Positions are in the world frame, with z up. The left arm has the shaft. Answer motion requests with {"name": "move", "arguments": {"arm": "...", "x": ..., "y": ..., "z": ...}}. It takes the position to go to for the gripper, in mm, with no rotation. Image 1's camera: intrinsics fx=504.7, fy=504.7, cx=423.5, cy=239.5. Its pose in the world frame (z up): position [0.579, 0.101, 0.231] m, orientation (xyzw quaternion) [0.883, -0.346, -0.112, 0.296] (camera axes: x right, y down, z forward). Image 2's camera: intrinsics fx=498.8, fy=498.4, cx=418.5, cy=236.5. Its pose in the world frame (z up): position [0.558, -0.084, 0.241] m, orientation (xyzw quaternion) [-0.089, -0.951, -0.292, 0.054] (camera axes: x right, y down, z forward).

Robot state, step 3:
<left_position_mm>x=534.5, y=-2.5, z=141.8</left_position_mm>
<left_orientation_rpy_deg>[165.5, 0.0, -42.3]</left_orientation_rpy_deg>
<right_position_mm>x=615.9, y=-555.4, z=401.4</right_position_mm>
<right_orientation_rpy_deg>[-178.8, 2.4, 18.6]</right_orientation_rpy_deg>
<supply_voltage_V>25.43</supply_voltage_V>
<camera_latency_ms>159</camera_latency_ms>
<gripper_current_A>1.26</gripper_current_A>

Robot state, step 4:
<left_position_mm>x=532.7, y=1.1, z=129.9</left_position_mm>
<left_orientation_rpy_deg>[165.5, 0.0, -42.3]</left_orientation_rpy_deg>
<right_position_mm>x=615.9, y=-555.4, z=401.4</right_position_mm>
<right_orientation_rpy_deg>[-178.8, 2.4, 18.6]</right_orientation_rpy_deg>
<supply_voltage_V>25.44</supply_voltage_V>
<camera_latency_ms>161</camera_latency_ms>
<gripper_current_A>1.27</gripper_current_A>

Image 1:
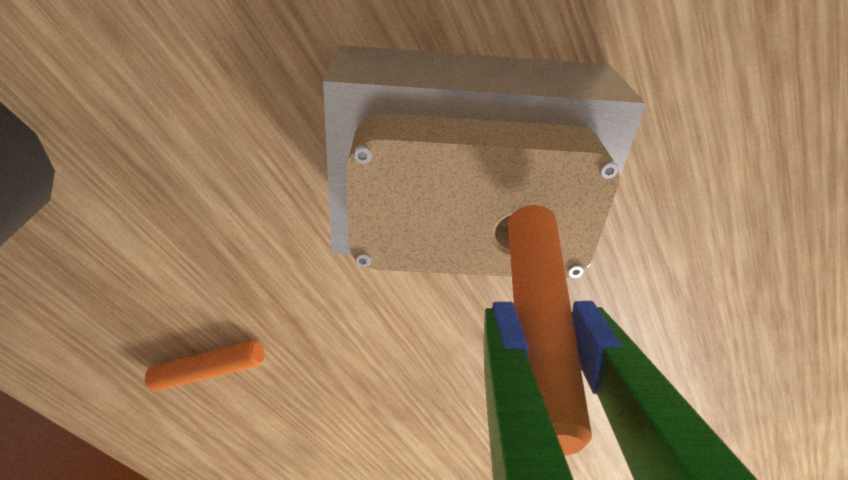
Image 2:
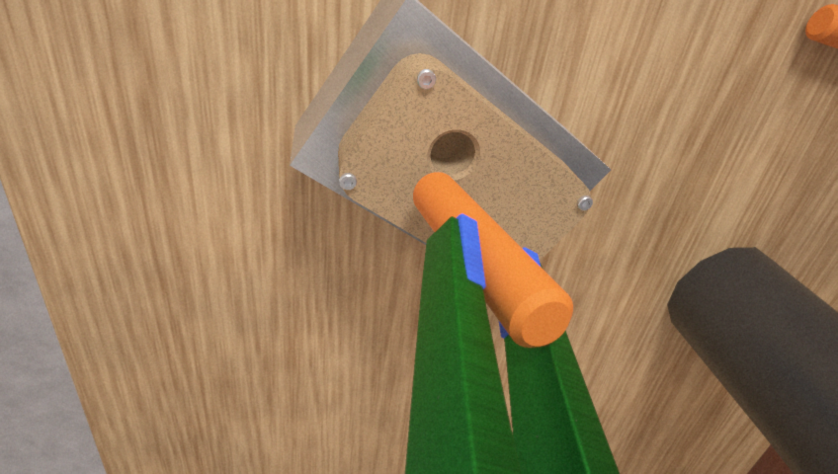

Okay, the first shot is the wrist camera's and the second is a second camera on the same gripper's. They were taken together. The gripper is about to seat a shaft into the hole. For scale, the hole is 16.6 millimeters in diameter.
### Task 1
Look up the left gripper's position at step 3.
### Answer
x=534.5, y=-2.5, z=141.8
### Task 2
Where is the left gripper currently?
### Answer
x=532.7, y=1.1, z=129.9
